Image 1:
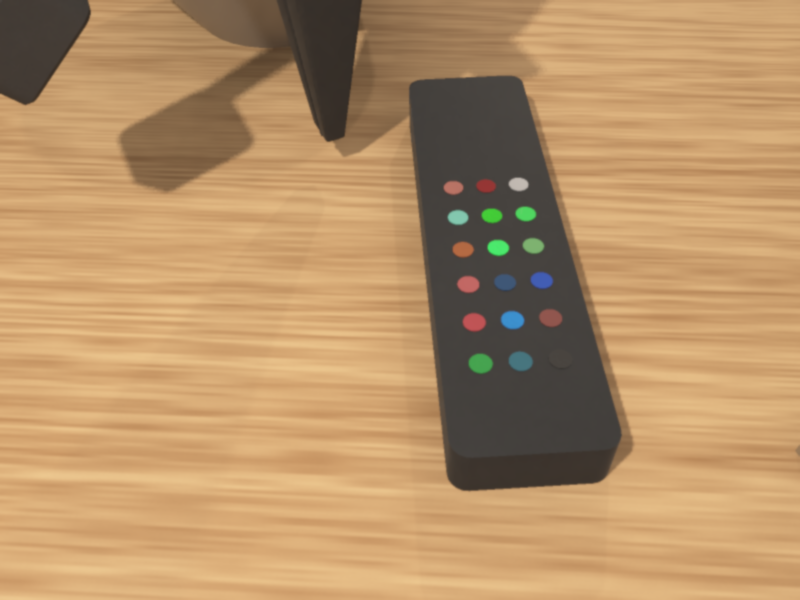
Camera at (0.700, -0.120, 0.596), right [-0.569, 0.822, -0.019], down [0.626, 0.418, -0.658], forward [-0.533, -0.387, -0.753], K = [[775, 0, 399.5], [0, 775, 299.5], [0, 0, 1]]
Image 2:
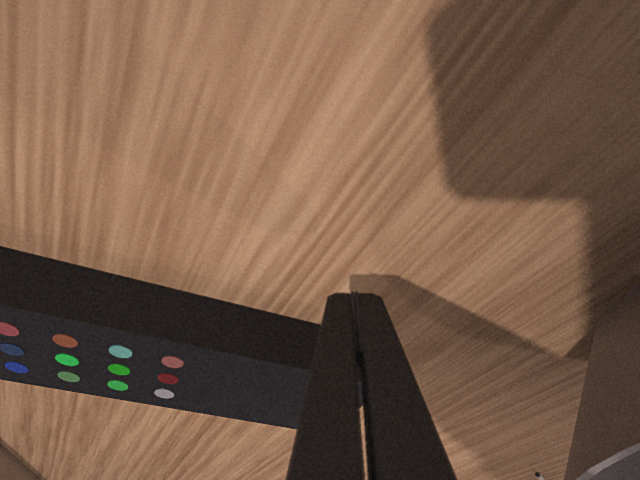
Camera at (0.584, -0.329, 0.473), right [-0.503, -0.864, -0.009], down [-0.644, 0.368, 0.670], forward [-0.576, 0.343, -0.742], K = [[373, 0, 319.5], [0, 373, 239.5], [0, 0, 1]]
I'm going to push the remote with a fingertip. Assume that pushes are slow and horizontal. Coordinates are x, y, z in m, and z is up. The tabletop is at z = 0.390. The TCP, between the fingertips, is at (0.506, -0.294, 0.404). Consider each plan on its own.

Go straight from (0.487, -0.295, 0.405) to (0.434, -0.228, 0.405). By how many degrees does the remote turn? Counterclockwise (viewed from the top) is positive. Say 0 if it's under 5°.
-32

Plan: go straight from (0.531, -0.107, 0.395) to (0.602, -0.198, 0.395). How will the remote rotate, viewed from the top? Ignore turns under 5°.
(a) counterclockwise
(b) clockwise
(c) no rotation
b

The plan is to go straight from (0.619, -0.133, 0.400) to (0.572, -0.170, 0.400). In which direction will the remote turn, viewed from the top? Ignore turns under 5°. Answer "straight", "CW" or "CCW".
straight

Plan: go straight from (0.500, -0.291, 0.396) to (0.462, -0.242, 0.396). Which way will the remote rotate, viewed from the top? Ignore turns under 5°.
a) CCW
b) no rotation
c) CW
c

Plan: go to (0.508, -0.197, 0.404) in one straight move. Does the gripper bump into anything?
Yes

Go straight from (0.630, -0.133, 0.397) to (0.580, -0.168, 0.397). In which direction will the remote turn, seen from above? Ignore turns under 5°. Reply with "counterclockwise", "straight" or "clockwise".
straight

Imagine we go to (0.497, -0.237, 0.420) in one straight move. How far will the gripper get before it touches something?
All the way

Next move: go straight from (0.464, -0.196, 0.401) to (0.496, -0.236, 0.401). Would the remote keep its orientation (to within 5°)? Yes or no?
No

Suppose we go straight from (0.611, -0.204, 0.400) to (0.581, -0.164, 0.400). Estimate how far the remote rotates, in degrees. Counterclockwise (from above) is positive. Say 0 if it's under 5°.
14

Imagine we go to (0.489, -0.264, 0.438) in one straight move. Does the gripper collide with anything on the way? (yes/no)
no

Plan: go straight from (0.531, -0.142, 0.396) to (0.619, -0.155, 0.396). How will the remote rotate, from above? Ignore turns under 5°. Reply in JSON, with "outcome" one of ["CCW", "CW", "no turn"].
{"outcome": "CW"}

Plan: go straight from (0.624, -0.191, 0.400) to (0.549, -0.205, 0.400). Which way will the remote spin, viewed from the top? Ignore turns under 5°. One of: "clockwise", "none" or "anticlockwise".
anticlockwise

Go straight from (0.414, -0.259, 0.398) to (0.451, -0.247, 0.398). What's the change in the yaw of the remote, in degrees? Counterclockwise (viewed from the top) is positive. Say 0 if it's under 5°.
0

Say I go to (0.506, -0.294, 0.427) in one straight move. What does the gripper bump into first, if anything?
Nothing
